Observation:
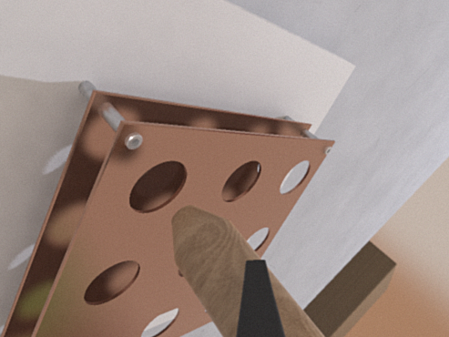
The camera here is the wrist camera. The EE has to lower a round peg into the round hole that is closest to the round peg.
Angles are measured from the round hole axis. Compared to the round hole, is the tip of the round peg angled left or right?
Right.
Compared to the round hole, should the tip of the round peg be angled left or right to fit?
Left.
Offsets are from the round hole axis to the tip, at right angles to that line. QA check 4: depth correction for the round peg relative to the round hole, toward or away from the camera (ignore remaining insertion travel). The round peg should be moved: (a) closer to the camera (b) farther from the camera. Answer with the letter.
b
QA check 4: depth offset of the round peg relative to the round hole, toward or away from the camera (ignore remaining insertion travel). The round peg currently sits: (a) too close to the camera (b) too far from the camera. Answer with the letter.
a
